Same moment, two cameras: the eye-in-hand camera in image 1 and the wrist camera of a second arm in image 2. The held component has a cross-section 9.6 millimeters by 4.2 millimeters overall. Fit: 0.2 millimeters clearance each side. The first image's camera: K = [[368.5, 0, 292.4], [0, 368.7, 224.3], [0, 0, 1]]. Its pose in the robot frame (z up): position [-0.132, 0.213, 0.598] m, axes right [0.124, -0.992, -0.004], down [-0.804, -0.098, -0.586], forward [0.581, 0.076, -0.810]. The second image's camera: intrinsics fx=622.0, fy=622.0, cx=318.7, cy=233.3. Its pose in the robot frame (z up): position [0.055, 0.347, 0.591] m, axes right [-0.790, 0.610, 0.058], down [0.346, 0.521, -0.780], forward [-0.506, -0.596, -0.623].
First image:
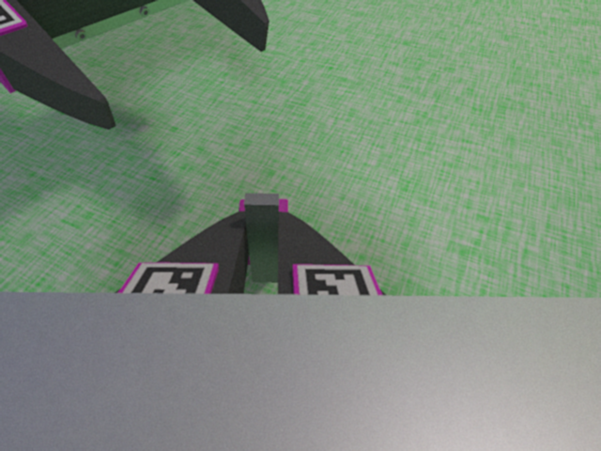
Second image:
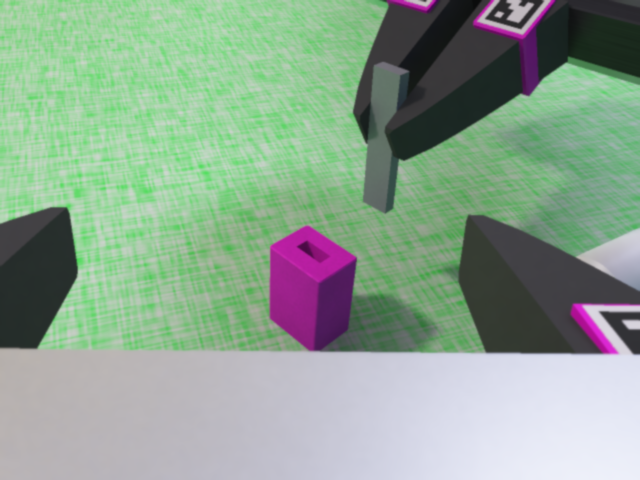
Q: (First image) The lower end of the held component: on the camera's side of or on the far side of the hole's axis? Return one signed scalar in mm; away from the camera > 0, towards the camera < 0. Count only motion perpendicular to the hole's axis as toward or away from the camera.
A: -32
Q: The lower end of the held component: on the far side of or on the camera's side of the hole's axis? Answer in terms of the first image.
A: Camera's side
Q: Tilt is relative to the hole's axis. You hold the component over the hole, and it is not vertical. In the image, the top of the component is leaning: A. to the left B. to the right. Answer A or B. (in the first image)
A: B
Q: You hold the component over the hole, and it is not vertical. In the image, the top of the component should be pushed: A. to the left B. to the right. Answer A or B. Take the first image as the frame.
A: A
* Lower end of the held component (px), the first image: (265, 277)
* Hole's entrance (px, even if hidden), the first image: (263, 212)
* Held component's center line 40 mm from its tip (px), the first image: (262, 214)
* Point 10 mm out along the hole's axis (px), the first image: (261, 198)
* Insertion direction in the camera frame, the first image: [0.00, 0.59, 0.81]
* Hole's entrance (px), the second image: (313, 251)
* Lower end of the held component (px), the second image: (377, 205)
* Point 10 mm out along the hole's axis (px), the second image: (315, 225)
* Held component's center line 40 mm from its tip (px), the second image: (389, 91)
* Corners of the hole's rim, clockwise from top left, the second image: (296, 246), (307, 240), (330, 256), (320, 263)
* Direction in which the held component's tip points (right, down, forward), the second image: [-0.03, 0.80, 0.60]
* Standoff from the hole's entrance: 1 mm
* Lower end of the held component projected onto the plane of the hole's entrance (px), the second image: (377, 207)
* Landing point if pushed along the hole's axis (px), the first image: (265, 278)
